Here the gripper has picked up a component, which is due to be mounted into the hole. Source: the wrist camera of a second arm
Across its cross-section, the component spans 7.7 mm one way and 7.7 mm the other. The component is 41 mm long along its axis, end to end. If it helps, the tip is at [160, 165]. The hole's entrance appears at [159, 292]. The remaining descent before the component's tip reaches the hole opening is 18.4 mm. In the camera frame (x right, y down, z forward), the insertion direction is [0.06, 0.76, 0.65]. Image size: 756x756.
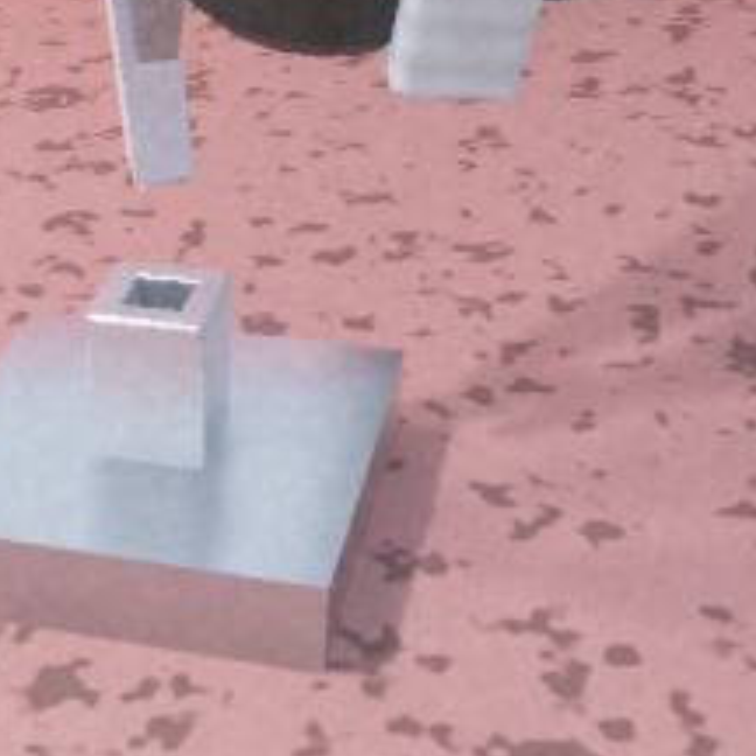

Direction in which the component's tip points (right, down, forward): [0.15, 0.60, 0.78]
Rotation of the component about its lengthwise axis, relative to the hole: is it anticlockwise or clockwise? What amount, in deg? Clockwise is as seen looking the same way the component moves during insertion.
Hard to tell from this view: probably between 13° anticlockwise and 42° anticlockwise. A closer look or another angle would help.
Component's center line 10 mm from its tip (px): [152, 100]
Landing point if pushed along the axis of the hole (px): [162, 290]
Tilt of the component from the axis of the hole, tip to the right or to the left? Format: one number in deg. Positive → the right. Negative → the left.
5
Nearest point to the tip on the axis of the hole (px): [156, 168]
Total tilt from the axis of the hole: 13°
